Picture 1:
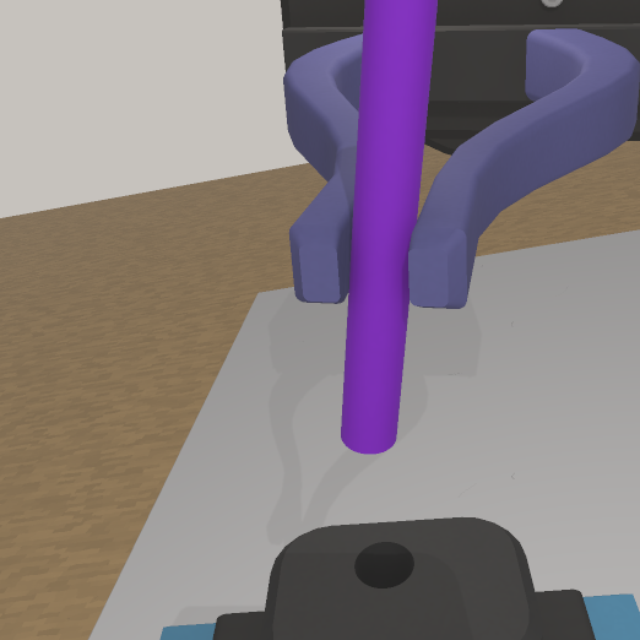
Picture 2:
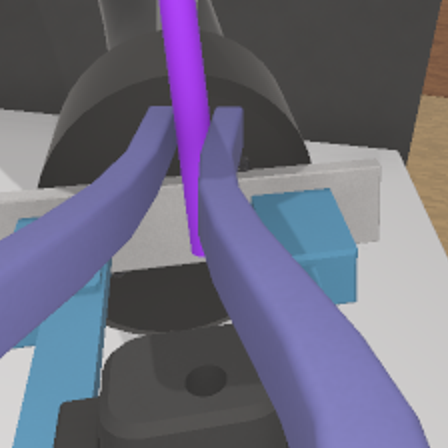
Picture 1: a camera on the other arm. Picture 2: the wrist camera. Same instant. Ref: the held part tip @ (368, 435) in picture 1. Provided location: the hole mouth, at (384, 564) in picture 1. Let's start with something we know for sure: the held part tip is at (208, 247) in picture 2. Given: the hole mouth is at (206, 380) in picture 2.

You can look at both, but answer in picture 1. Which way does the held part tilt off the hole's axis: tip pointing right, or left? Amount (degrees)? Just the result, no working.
left, 6 deg

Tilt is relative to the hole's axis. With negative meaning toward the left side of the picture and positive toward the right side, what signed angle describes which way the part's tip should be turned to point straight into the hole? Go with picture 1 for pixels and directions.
+6°

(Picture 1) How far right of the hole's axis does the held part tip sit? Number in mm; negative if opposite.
-1

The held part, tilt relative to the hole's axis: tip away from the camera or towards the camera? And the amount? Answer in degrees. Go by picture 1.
away, 4 deg

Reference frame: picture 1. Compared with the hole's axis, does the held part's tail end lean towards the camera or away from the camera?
towards

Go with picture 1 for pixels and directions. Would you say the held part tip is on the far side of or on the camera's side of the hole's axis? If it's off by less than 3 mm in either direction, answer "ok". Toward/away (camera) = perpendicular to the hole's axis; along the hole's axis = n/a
camera's side

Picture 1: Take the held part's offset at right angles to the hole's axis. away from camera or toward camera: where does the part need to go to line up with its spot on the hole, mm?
away from camera, 4 mm

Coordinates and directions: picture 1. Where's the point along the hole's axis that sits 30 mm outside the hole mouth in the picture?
(372, 347)

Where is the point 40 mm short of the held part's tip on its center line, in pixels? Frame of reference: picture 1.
(397, 50)

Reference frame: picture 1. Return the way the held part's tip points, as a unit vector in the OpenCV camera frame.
[-0.09, 0.91, 0.41]

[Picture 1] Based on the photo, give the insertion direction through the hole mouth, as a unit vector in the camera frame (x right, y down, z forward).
[0.03, 0.93, 0.36]

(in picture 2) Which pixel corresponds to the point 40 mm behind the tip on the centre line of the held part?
(180, 23)

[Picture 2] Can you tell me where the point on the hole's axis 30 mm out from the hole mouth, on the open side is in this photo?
(205, 220)

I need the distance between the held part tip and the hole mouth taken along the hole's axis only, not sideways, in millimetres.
22 mm

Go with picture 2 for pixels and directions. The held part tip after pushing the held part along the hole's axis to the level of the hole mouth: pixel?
(208, 361)

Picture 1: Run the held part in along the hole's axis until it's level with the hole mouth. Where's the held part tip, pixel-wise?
(378, 595)

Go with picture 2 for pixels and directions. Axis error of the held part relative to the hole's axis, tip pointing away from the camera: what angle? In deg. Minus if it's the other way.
-3

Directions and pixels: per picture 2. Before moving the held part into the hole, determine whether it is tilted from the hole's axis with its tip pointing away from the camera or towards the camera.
towards
